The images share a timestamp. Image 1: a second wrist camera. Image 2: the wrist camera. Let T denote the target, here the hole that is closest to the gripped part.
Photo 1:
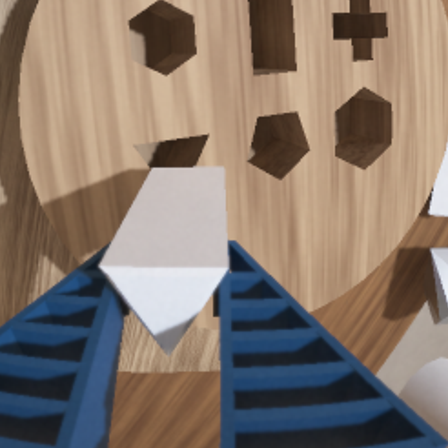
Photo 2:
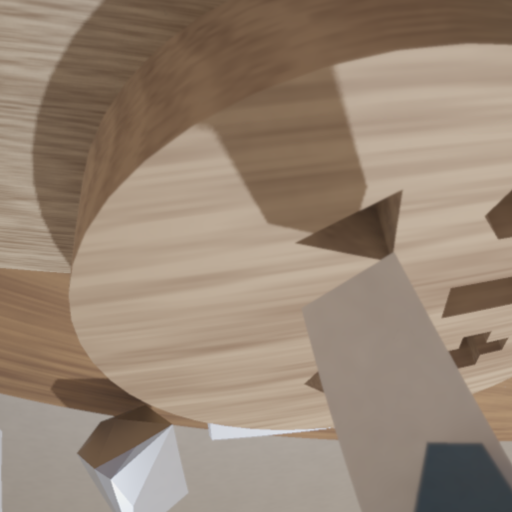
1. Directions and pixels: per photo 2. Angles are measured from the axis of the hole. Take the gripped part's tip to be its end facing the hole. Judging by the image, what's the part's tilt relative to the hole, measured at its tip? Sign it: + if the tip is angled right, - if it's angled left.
-5.3°

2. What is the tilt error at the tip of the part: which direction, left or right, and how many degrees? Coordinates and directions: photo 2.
Left, 5.3°

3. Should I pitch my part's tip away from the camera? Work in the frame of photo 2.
No.

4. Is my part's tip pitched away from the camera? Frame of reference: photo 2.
Yes.

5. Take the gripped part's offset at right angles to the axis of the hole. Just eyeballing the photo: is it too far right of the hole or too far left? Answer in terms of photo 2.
It's too far left.

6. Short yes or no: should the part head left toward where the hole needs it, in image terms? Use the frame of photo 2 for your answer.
No

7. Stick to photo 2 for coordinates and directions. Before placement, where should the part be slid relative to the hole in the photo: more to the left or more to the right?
It should be slid more to the right.

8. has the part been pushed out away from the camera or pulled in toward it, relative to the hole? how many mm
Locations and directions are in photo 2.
pulled in toward the camera, 0.9 mm

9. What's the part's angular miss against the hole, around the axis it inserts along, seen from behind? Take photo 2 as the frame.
3.5 degrees clockwise

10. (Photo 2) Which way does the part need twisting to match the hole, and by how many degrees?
Counterclockwise, 3.5°
